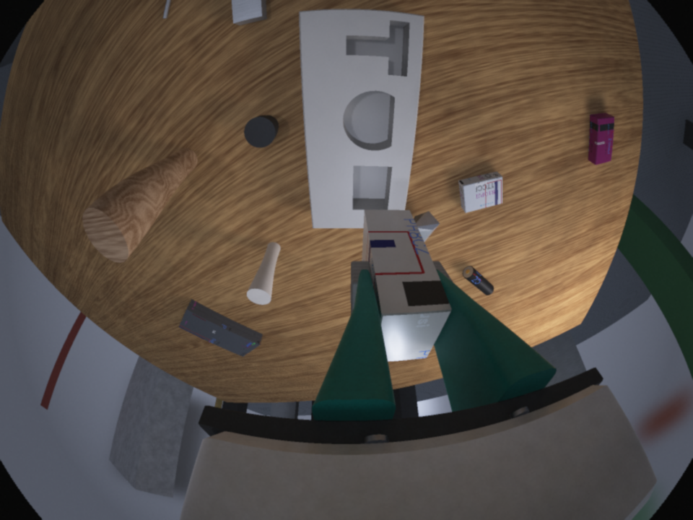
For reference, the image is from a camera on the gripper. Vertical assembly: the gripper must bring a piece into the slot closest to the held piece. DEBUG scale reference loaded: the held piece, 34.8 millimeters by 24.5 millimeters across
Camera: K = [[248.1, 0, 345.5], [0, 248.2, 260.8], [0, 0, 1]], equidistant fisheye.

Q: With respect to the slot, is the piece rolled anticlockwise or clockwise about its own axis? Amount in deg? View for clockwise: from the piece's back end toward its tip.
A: 0 degrees
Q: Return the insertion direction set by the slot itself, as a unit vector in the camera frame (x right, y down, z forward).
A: [0.00, -0.69, 0.73]
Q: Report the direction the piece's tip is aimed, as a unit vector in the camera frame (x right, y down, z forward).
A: [-0.03, -0.66, 0.75]
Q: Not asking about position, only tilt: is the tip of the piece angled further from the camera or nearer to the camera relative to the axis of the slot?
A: further
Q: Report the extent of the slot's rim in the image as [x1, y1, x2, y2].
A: [352, 165, 392, 210]
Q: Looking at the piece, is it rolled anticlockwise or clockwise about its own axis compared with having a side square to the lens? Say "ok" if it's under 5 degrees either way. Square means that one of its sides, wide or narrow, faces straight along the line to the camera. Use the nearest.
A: clockwise
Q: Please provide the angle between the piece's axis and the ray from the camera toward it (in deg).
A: 37
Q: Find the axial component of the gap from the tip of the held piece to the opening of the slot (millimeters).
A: 79.4
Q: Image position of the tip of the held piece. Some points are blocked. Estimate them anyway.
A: (384, 236)
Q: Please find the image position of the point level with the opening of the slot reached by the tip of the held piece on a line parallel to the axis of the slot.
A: (372, 178)
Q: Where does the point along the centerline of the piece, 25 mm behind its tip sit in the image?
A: (391, 265)
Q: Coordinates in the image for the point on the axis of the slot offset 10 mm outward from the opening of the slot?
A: (372, 194)
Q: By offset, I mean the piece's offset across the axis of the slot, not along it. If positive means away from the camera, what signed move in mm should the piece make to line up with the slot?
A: +9.7 mm
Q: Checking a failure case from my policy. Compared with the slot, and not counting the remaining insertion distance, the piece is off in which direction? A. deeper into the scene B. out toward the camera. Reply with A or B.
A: B
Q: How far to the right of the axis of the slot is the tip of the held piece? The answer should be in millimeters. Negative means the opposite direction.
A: +2.4
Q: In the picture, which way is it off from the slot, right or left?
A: right
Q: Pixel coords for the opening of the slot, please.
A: (371, 188)
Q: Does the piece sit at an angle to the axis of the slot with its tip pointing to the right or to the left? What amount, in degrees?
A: 2 degrees left
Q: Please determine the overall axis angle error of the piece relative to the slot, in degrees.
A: 3
